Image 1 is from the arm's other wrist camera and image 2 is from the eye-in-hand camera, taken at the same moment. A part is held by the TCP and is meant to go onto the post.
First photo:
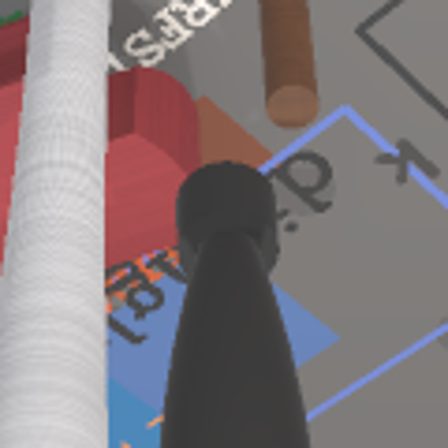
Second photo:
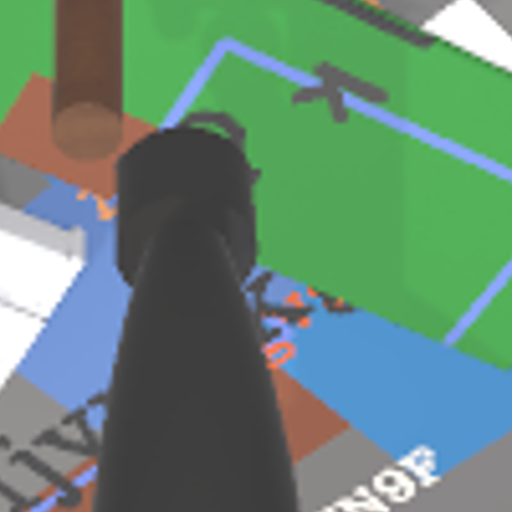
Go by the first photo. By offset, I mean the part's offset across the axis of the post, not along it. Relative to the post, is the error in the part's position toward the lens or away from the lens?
Away from the lens
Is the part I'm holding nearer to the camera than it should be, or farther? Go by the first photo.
It's farther than it should be.
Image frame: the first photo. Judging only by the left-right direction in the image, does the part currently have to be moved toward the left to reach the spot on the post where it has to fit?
No
